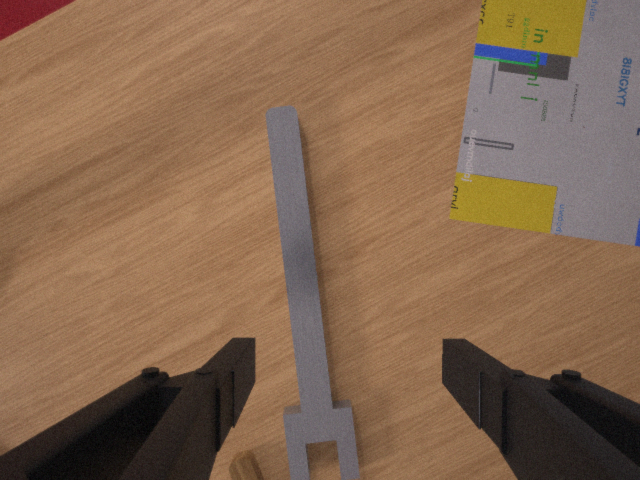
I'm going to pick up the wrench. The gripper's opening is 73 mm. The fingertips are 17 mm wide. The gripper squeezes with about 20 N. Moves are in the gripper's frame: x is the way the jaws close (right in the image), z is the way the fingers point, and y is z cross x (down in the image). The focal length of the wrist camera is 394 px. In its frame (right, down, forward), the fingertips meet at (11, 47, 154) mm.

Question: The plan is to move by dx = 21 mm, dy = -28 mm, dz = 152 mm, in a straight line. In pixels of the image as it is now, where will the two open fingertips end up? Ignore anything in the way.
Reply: (316, 260) and (410, 261)

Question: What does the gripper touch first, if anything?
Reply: The wrench
